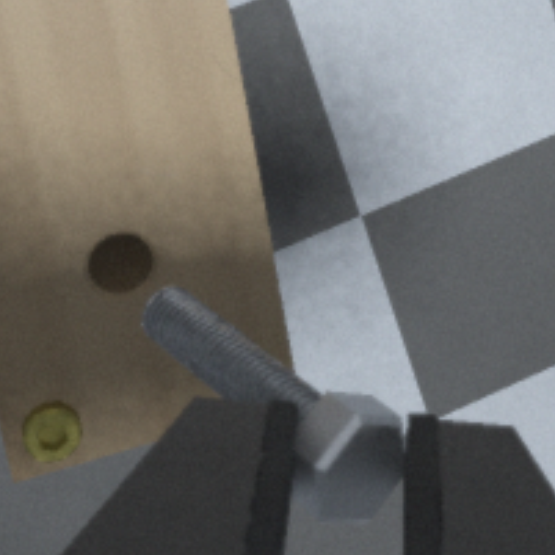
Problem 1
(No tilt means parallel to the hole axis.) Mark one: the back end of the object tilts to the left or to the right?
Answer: right
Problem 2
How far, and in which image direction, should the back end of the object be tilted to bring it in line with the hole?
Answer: 21° to the left
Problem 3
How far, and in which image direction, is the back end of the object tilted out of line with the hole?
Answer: 21° to the right
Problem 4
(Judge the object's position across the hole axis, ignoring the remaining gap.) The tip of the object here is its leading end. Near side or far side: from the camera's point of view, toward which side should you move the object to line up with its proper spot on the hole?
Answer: Near side
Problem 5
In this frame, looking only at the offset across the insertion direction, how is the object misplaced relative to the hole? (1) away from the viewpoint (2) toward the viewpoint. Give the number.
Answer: 1
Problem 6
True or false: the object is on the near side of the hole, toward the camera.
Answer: False
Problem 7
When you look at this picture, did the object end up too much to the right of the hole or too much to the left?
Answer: right
